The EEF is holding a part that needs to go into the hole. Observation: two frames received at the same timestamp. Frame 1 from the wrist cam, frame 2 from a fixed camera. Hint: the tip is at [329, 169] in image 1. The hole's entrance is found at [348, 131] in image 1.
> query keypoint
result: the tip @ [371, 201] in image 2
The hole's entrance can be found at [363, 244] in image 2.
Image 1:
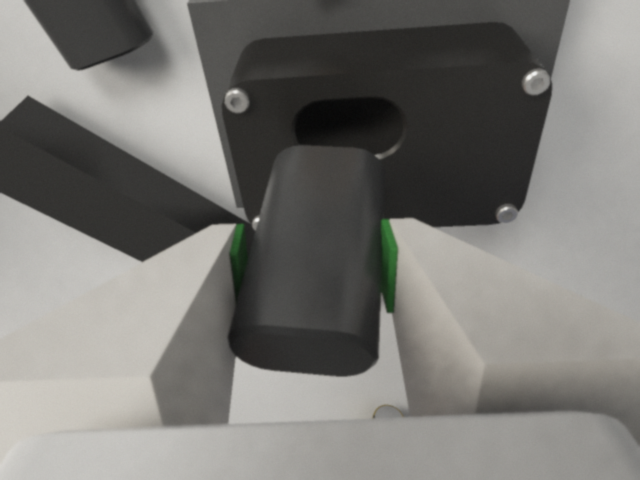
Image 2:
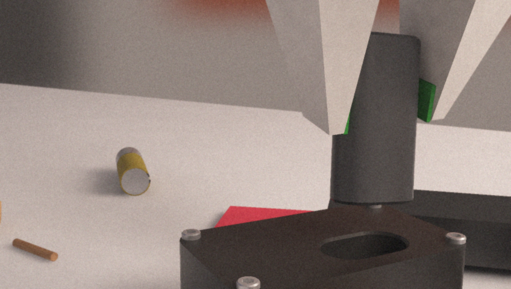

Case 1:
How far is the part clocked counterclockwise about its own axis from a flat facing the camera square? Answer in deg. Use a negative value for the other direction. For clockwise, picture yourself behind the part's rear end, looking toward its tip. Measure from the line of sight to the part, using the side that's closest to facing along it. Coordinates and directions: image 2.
+35.8

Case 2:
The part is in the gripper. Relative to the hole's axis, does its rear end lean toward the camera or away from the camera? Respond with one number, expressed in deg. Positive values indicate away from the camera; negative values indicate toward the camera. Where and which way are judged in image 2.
+8.3

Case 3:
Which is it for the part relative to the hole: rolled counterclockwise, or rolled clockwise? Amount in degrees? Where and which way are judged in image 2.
clockwise, 3.5 degrees

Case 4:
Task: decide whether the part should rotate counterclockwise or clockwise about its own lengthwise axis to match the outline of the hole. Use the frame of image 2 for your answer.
counterclockwise

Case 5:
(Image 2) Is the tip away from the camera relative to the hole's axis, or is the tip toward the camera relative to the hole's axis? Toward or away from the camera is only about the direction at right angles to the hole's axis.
away

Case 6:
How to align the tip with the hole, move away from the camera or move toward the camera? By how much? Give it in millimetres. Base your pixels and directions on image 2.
toward, 7 mm

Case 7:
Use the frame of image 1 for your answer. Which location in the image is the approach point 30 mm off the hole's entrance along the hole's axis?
[350, 190]

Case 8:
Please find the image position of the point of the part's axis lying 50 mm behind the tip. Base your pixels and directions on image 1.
[306, 320]

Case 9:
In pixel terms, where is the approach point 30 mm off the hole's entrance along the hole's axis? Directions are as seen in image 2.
[367, 160]

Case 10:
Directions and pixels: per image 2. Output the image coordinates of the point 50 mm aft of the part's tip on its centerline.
[377, 60]

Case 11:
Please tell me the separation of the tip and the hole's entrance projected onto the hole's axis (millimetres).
14 mm

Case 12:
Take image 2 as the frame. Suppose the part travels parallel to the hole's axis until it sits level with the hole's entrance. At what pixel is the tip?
[369, 237]

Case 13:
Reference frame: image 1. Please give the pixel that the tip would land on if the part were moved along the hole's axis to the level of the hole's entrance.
[329, 144]
